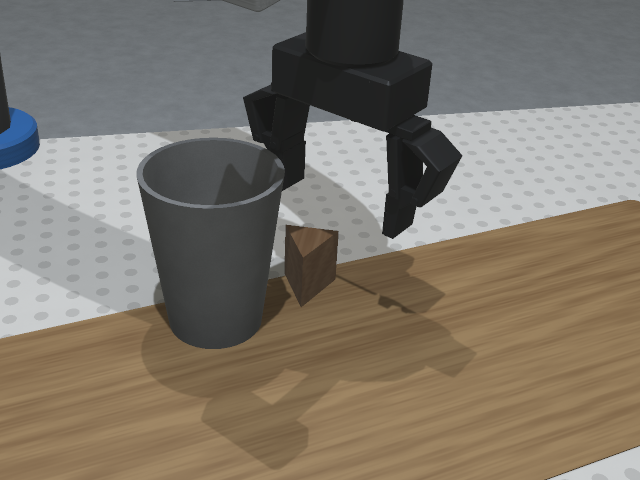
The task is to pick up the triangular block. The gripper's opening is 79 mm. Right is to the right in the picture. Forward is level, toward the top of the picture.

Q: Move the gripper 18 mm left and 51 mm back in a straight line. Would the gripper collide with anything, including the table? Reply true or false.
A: true
